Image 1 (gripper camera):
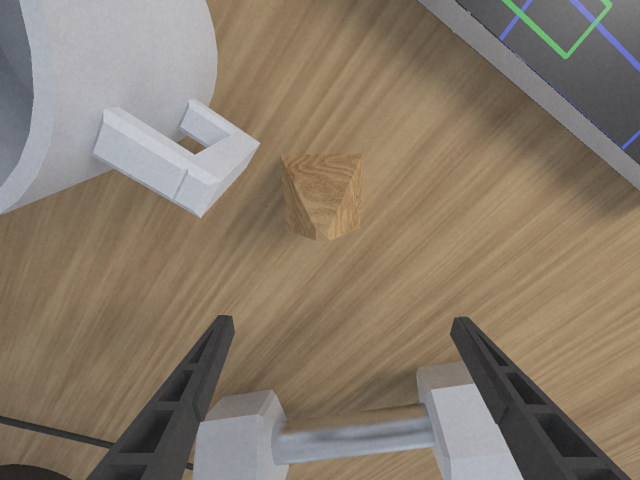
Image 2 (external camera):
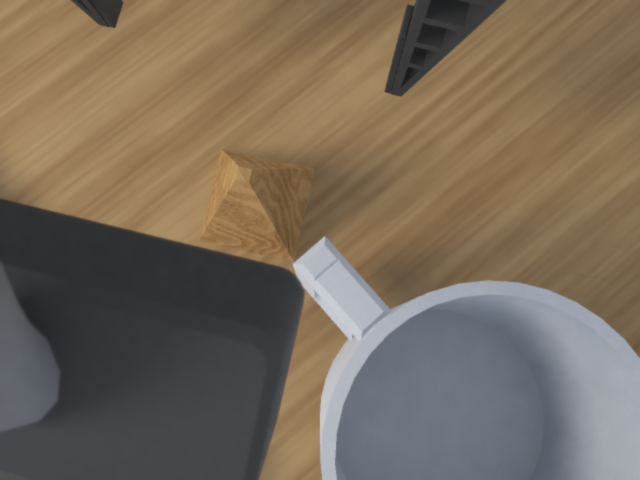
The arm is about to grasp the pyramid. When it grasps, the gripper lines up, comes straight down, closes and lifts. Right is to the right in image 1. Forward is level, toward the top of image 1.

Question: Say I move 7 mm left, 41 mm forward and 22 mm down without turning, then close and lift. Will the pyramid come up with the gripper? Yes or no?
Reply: Yes

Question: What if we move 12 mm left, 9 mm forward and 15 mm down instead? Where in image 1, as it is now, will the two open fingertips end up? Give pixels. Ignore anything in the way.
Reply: [214, 286] and [416, 288]

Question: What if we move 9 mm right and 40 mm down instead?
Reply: [268, 272] and [439, 274]

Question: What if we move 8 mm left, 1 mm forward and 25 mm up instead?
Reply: [192, 370] and [455, 372]

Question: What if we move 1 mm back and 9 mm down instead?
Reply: [239, 312] and [443, 313]
